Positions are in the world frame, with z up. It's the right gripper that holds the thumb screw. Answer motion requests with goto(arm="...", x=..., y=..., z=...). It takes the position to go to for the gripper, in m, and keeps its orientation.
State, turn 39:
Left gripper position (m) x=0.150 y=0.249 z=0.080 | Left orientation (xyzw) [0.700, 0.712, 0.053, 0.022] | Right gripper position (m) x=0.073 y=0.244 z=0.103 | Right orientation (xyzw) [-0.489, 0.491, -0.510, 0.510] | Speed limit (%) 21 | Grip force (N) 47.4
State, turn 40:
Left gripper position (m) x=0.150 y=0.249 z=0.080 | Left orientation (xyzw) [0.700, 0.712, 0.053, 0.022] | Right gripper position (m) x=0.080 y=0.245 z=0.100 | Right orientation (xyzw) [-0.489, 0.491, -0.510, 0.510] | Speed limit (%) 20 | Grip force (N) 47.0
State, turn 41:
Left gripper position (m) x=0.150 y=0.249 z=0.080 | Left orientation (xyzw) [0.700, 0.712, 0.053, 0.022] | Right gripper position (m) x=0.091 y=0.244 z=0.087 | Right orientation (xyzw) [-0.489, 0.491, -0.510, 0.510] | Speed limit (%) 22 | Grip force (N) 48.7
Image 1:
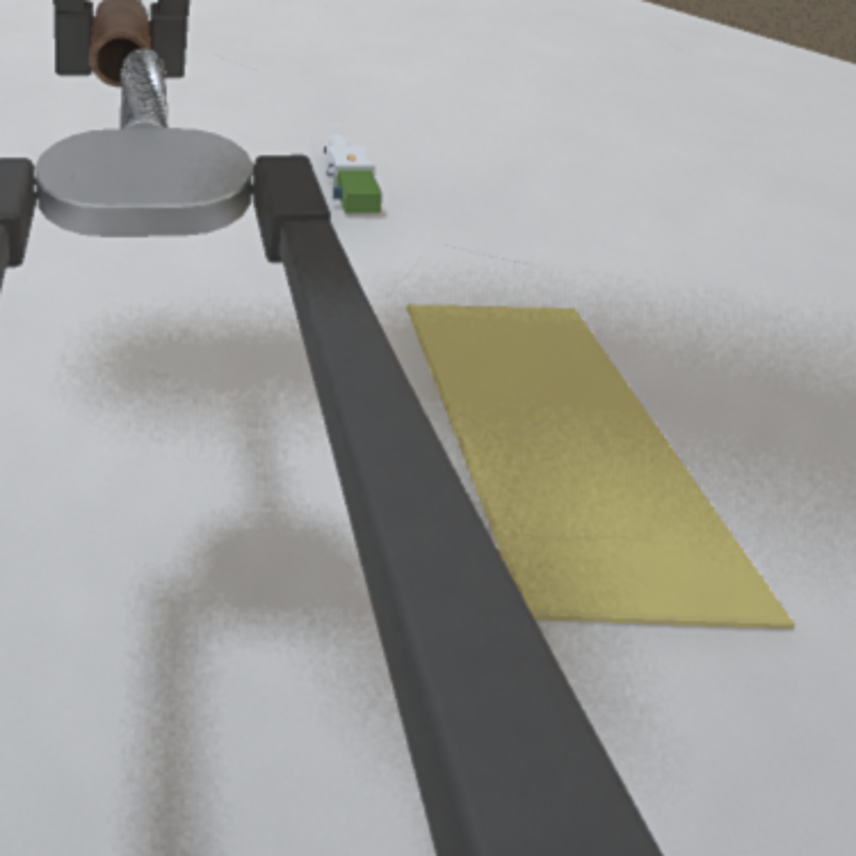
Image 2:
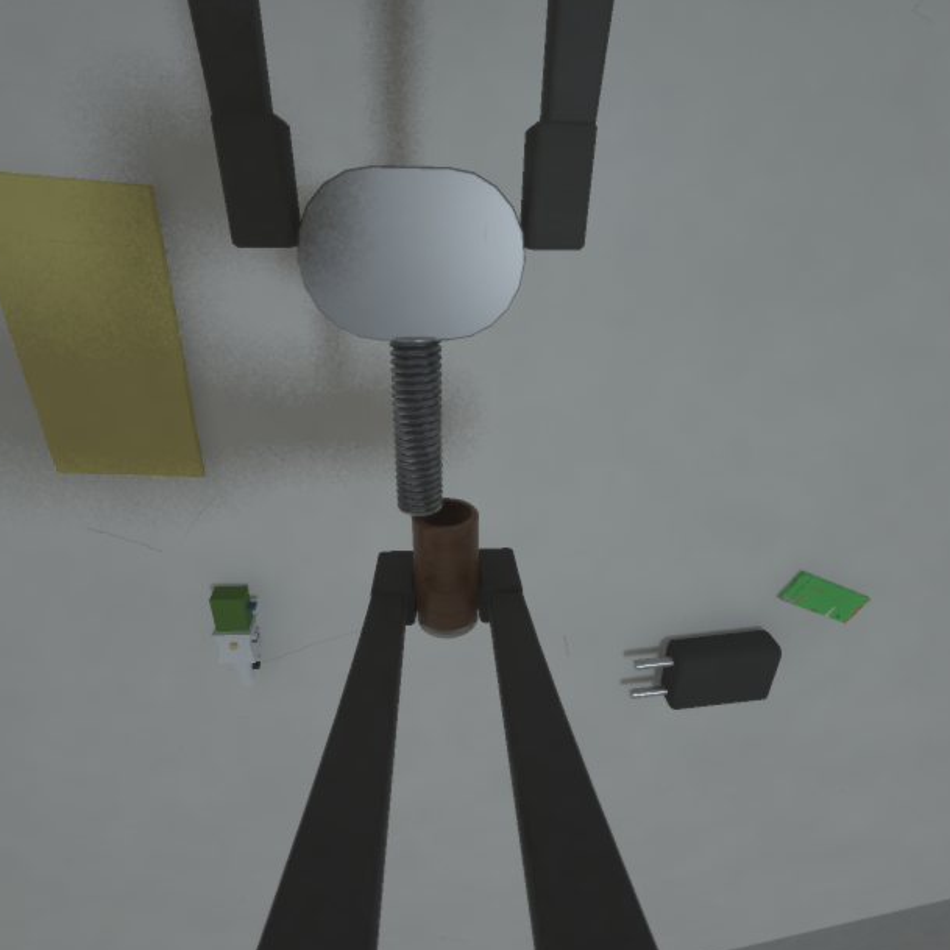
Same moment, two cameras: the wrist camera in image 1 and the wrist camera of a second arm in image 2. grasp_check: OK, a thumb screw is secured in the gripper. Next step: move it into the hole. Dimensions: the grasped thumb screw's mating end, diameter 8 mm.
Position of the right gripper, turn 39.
x=0.073 y=0.244 z=0.103
